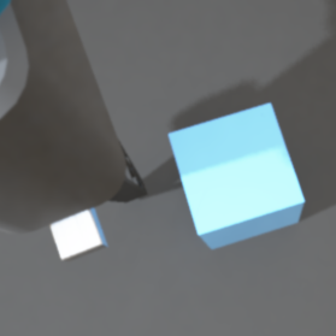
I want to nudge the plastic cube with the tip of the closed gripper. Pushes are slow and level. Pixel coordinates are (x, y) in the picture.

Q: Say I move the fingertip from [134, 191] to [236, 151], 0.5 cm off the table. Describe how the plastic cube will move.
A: It slides, and turns clockwise by about 35° (seen from above).
